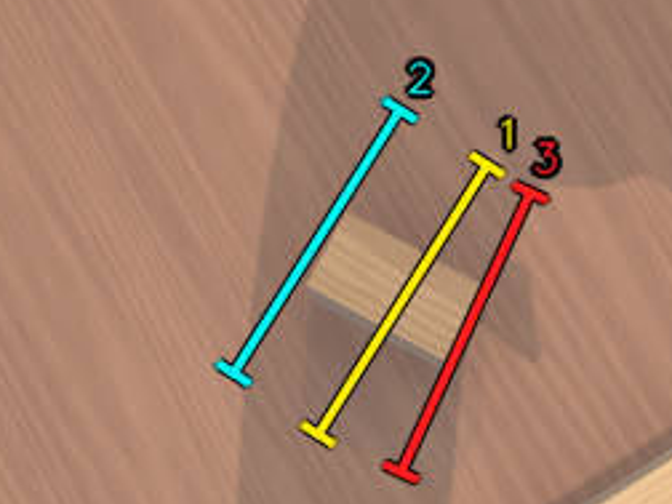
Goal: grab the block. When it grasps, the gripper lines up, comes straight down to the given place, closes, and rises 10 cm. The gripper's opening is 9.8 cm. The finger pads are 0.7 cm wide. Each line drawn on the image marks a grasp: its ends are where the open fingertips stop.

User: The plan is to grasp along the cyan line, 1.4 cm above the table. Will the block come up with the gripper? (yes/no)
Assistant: no
